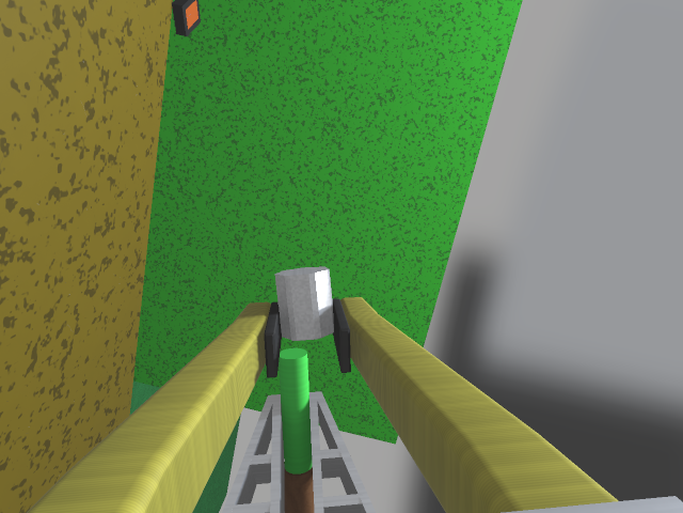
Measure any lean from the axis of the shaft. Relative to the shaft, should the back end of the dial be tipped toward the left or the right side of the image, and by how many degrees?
Toward the right side, 3 degrees

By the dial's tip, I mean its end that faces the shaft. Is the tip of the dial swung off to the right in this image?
Yes.

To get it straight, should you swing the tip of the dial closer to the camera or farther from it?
farther

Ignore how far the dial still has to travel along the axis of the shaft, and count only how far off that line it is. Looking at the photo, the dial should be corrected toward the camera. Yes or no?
No

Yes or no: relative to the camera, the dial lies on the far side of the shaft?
No

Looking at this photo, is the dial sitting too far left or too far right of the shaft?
It's sitting too far right.

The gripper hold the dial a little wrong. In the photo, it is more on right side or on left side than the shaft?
Right side
